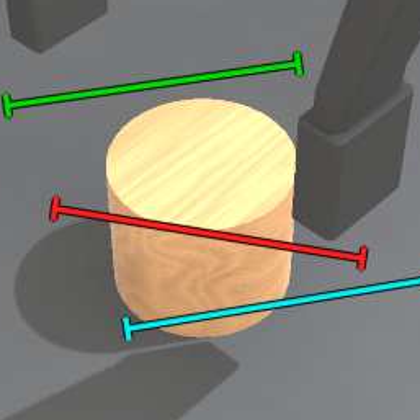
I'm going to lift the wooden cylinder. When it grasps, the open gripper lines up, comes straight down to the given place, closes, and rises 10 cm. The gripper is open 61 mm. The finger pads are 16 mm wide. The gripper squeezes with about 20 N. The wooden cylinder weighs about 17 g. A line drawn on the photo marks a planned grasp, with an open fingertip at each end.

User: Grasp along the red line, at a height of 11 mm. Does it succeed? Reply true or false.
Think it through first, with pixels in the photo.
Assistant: Open fingertips: (54, 208) and (362, 258)
Way in: clear.
The fingers overlap it by 19 mm from their tips.
Width at the pads: 34 mm
Once gripped, the pads press on it head-on.
Weight: about 17 g
Center of mass: (201, 217), 0 mm horizontally from the middle of where it's gripped
The pads can hold that.
Answer: true
